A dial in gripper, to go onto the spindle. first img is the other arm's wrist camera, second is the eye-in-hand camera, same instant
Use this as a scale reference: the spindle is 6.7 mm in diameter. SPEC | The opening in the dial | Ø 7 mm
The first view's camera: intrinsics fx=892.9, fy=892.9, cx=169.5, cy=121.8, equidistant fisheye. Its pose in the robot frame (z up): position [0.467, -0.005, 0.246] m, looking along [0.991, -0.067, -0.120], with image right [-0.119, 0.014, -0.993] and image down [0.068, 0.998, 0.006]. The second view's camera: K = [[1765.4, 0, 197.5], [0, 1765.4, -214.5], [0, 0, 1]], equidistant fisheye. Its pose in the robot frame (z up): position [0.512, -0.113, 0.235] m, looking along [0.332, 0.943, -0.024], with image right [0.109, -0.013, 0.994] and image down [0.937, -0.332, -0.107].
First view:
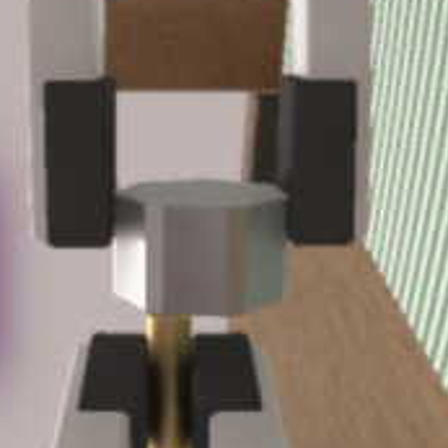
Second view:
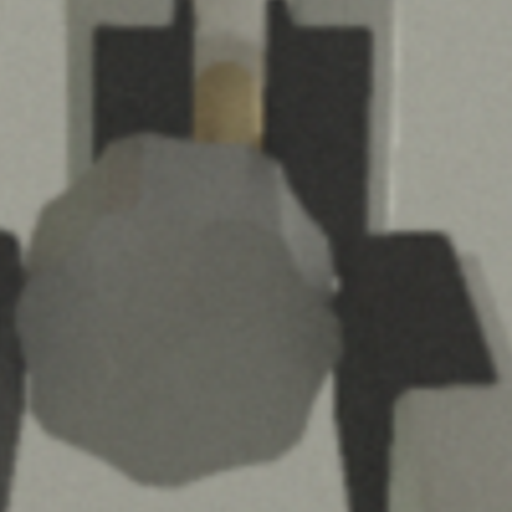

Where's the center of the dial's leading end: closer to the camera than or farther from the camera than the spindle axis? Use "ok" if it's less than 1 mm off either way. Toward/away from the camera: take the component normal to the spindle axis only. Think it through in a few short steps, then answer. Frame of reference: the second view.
The second view: leading end at [178, 266], spindle at [231, 244]
The first view: leading end at [200, 292], spindle at [170, 314]
Let g be the gap along the axis, d the offset away from the second view's camera, and s the offset to the right in the second view
s ≈ -4.6 mm
In the second view it looks 1.8 mm out along the axis: 0.43 g + 0.9 d + 0.03 s = 1.8
In the first view it looks 3.3 mm out along the axis: 0.95 g + 0.3 d - 0.01 s = 3.3
Solving: g = 3.2 mm, d = 0.6 mm
Answer: ok

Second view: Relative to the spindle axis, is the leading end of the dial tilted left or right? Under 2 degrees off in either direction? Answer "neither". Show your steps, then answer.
Leading end at [178, 266]
10 mm back along its center line: [176, 320]
If it were straight, that would be at [177, 320]
The difference has a component of 0.6 px left
At about 12.43 px/mm, that's 0.6 / 12.43 = 0.0 mm
Its rear end leans asin(0.0 / 10) = 0° that way
Answer: neither

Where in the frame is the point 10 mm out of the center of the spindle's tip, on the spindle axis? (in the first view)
[170, 250]

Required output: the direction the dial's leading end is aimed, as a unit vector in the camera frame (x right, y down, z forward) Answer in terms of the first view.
[-0.01, 1.00, 0.09]

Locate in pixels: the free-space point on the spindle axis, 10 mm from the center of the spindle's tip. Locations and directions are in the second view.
[233, 295]

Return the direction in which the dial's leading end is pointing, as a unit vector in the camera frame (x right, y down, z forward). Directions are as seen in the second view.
[0.00, -0.18, 0.98]

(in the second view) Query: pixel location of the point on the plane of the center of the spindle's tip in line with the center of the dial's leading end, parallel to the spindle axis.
[179, 250]

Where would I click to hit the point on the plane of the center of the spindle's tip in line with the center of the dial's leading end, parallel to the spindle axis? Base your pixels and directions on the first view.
[200, 313]
